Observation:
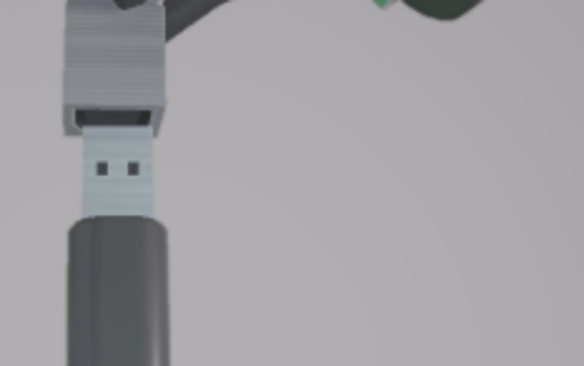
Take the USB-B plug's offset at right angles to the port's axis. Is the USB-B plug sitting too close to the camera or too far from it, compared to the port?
Too far
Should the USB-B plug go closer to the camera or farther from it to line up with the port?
Closer
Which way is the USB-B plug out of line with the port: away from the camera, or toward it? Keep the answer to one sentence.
It is out of line away from the camera.
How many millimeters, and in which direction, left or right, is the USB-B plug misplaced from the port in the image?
0.7 mm, right
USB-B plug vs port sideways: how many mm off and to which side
0.7 mm, right
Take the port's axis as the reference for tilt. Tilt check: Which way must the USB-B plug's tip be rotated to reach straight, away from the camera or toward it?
The tip must be rotated 9° toward the camera.
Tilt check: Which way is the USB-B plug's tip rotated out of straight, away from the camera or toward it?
The tip is rotated 9° away from the camera.
